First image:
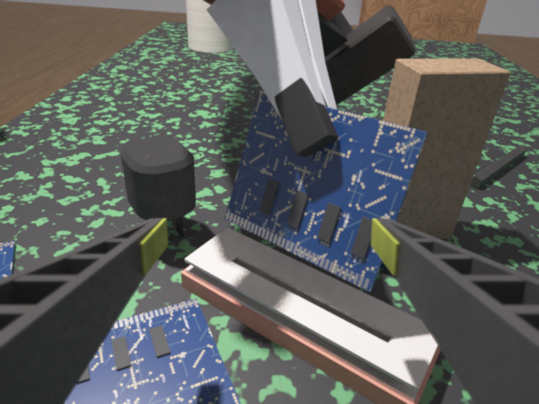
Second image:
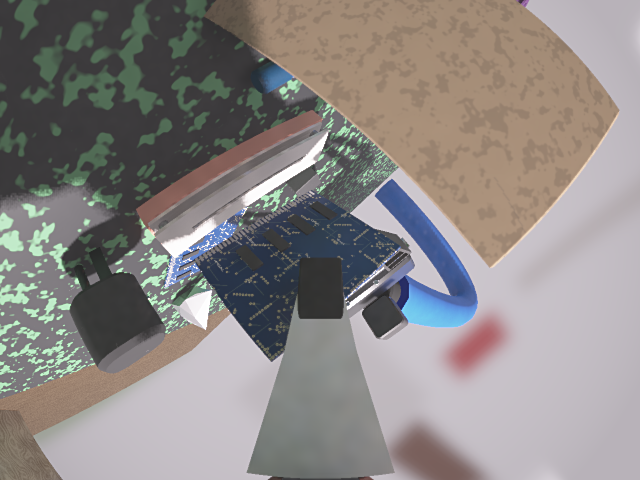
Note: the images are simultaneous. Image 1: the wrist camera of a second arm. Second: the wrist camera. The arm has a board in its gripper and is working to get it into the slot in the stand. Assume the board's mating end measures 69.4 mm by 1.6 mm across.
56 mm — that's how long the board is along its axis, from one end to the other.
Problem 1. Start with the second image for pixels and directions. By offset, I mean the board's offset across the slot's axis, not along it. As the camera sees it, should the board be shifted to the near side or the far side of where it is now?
the far side

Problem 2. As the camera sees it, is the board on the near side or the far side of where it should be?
the near side

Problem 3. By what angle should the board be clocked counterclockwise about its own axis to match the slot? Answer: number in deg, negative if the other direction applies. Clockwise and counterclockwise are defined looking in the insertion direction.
5.7

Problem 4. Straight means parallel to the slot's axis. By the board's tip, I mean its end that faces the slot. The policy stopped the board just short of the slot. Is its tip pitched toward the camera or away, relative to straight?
Its tip is pitched away from the camera.

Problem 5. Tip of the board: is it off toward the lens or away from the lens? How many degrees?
Away from the lens, 24.2°

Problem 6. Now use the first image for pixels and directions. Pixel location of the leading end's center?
[289, 251]

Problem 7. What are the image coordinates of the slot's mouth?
[304, 294]

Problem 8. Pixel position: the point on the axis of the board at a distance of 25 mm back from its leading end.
[308, 190]

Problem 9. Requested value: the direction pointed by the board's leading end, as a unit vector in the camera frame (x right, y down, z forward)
[-0.28, 0.94, 0.19]

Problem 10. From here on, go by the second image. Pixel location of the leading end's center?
[257, 221]

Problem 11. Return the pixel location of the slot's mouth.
[252, 189]

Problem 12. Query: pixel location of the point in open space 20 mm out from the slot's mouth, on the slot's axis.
[277, 217]

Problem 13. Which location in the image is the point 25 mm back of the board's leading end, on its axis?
[290, 251]

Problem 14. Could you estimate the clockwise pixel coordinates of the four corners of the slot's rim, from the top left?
[192, 227], [305, 155], [303, 159], [194, 230]

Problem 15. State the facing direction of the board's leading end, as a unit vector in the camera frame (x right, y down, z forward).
[-0.70, -0.51, 0.51]

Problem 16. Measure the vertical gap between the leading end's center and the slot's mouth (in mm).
16.3 mm

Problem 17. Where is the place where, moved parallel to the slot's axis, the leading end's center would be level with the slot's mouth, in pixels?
[237, 197]

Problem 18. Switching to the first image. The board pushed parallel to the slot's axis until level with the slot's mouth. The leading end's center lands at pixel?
[286, 282]
